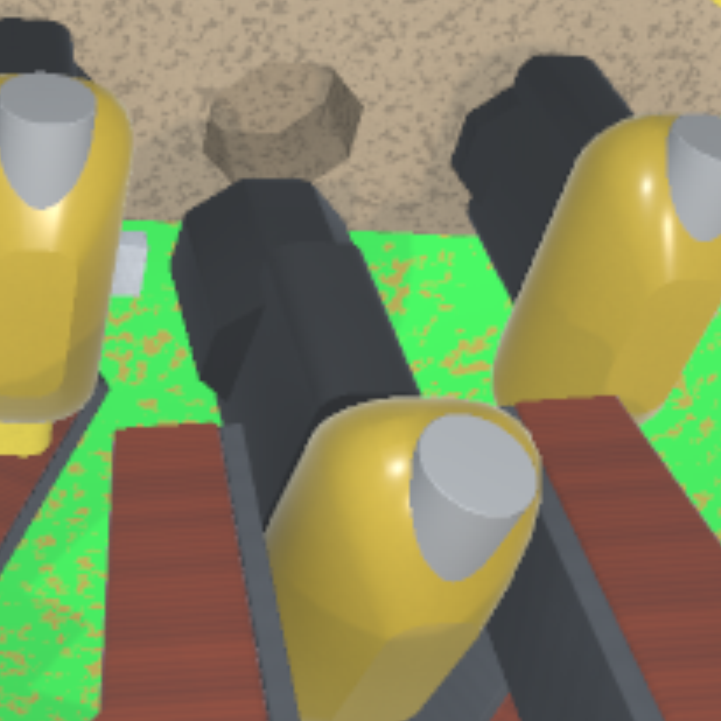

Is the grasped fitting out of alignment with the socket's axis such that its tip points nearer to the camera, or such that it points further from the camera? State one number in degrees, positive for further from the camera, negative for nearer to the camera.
-8
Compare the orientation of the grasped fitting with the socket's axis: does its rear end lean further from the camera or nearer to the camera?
further
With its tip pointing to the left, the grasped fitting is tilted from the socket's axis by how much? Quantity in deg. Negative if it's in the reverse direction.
+2
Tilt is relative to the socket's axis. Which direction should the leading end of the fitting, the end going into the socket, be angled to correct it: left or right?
right
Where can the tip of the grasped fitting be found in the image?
(253, 236)
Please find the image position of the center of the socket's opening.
(282, 129)
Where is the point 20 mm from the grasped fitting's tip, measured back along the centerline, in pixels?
(307, 397)
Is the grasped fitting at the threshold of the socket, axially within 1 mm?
no
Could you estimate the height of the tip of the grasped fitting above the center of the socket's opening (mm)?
17
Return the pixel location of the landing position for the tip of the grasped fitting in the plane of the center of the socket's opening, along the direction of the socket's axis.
(227, 140)
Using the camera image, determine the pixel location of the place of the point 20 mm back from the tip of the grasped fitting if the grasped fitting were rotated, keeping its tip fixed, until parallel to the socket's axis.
(292, 380)
